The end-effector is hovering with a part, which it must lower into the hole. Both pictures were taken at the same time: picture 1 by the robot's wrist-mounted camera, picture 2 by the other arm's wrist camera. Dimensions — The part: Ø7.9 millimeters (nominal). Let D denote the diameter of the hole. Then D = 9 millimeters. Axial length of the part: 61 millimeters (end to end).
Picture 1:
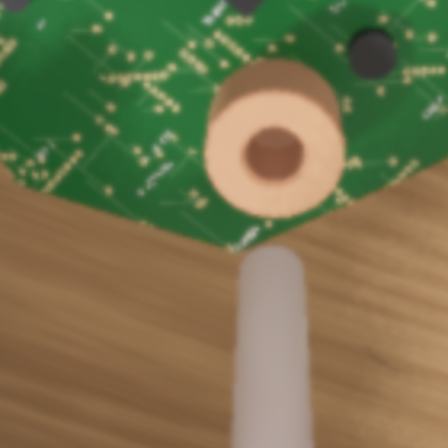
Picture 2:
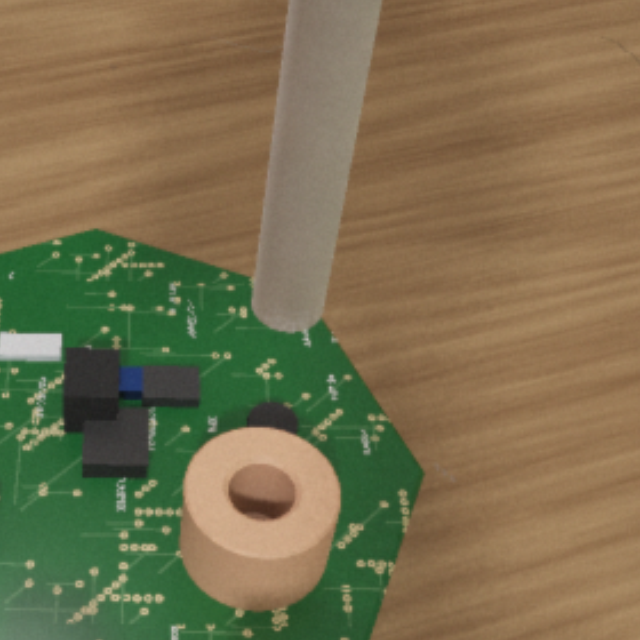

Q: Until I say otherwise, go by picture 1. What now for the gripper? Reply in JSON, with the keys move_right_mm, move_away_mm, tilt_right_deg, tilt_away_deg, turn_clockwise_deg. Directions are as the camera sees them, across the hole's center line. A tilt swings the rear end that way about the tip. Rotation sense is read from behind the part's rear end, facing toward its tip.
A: {"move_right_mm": 0.4, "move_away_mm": 0.3, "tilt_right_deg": 0, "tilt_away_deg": 0, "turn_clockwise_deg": 0}
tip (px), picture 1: [271, 273]
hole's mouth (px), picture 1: [275, 156]
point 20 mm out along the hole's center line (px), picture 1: [275, 217]
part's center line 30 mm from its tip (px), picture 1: [272, 420]
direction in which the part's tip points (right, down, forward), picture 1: [-0.06, -0.29, 0.95]
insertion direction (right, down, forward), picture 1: [-0.06, -0.29, 0.95]
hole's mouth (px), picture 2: [262, 488]
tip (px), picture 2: [287, 305]
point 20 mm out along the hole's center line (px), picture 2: [278, 393]
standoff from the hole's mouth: 35.5 mm
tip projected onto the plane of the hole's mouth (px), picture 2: [258, 488]
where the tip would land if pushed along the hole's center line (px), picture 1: [272, 154]
